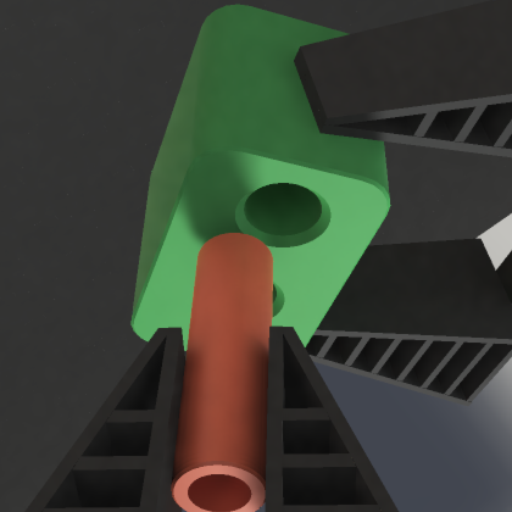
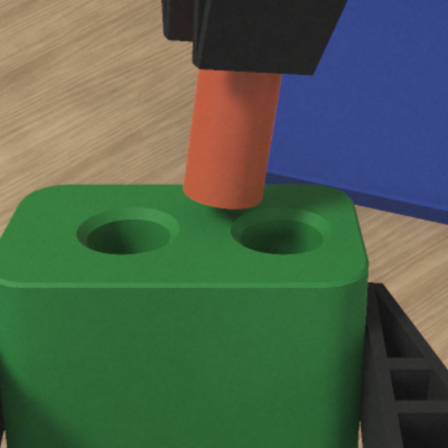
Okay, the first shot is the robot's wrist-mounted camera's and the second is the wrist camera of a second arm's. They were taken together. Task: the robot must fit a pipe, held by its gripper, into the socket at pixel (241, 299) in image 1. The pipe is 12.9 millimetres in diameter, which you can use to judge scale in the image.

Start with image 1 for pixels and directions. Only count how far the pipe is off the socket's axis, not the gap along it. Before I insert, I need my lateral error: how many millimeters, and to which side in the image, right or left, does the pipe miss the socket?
1.3 mm, left
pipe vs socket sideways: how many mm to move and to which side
1.3 mm, right
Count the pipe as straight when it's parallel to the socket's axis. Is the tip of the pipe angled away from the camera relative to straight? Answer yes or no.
yes
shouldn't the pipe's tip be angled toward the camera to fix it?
yes
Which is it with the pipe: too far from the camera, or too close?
Too close to the camera, 15.7 mm.
